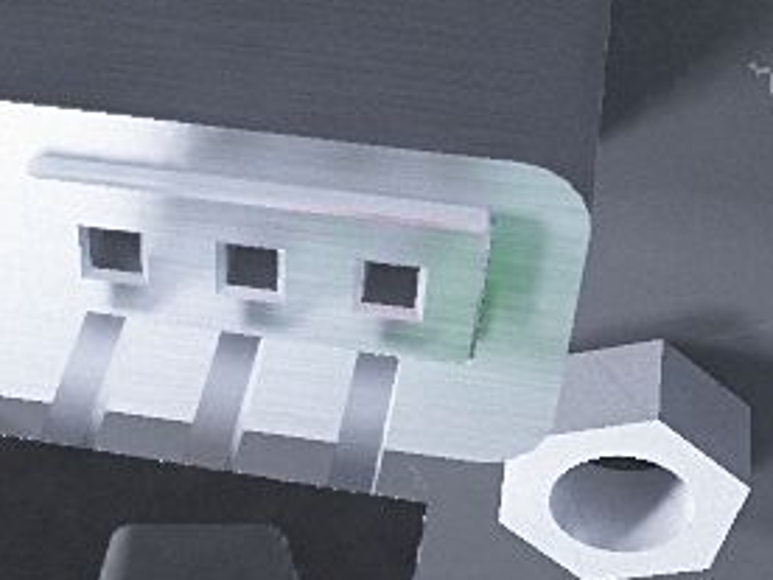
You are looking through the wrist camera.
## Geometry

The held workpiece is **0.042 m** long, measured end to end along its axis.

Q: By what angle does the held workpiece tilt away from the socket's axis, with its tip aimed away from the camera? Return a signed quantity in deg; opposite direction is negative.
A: -1

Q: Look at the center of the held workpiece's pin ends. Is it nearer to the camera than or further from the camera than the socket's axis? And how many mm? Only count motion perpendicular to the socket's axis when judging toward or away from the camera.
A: Further, 6.0 mm

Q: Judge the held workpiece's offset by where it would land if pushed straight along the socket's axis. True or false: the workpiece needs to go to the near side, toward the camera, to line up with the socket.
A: True

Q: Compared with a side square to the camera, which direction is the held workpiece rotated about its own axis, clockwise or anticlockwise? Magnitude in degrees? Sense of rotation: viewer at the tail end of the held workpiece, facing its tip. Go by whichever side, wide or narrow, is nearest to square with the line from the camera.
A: Anticlockwise, 11 deg

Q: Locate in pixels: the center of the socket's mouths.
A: (249, 273)

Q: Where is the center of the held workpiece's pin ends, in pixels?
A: (241, 348)

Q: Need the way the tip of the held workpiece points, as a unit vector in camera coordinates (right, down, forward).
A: [0.22, -0.74, 0.63]

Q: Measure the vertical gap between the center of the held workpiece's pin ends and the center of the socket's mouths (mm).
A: 3.0 mm

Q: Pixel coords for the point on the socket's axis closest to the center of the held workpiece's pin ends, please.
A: (243, 296)

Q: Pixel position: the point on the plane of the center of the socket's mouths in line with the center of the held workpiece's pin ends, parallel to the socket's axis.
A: (247, 325)
